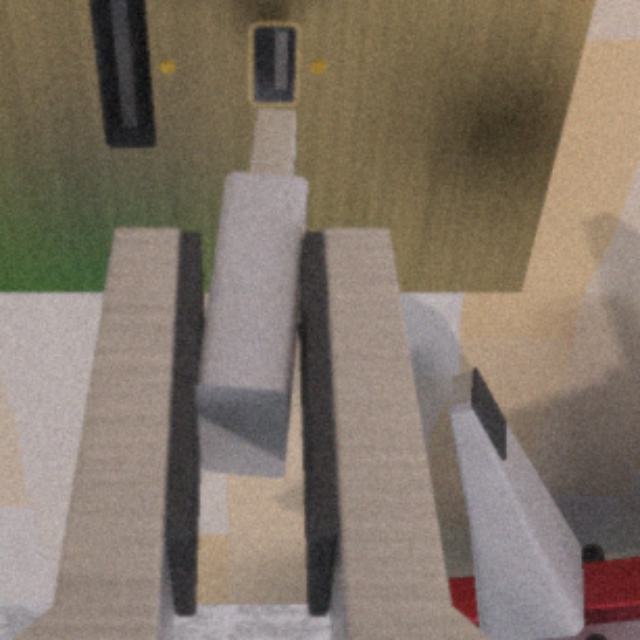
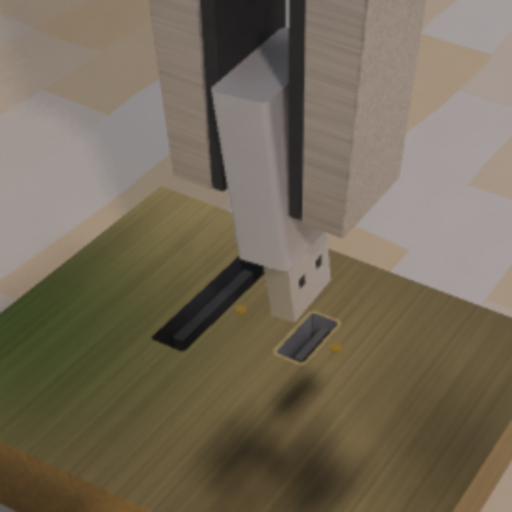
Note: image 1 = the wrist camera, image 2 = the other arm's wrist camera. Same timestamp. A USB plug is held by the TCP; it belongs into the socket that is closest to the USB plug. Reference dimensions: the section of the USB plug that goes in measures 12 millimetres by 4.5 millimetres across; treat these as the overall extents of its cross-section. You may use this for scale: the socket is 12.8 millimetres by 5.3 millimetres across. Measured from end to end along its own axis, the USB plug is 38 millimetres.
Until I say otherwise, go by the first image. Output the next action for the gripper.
Swing the USB plug's tail end 6° to the right and 4° nearer to the camera, pivoting on its tip. Shift the USB plug 3.0 mm nearer to the camera. Then guide it straight in.
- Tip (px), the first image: (276, 141)
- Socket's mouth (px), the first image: (274, 65)
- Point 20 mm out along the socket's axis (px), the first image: (277, 185)
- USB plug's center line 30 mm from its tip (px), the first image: (250, 362)
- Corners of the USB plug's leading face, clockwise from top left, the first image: (257, 106), (296, 108), (294, 173), (257, 171)
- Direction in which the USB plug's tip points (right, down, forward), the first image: [0.10, -0.74, 0.66]
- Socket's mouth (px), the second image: (307, 337)
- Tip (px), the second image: (301, 298)
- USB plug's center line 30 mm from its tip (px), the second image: (280, 120)
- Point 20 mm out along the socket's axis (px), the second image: (312, 235)
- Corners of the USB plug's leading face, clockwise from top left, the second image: (307, 273), (331, 280), (294, 323), (270, 316)
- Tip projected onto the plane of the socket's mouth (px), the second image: (299, 347)
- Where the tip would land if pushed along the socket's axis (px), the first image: (275, 83)
